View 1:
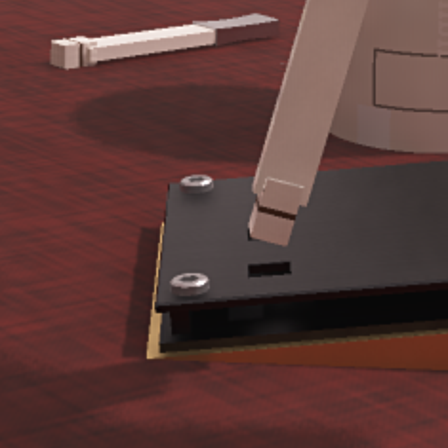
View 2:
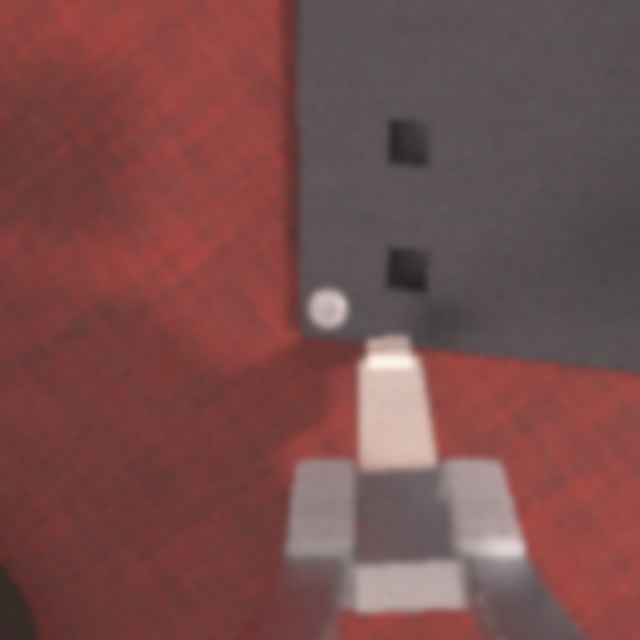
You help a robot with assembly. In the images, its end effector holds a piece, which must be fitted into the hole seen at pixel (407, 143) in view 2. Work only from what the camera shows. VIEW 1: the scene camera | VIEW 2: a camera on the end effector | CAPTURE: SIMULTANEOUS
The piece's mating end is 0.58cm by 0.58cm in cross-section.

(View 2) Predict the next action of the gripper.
Tilt the piece's back end 21° left, pivoting on its tip. Twist it 3° clockwise, as seen from its back end. Shift the piece 30.5 mm up in the image. Then push it straight in.
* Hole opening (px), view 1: (267, 233)
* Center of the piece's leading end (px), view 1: (267, 236)
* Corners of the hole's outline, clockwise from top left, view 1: (248, 229), (286, 225), (287, 237), (248, 240)
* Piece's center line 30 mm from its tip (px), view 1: (322, 51)
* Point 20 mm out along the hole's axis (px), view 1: (257, 118)
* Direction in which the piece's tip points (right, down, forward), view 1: [-0.28, 0.90, 0.34]
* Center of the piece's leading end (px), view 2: (389, 357)
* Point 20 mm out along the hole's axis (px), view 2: (360, 163)
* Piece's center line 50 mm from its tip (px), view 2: (400, 498)
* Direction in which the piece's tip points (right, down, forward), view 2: [0.00, -0.17, 0.98]
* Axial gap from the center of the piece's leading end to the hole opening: 9.0 mm
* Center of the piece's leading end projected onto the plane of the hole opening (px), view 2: (408, 340)
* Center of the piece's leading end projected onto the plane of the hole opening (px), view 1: (272, 291)
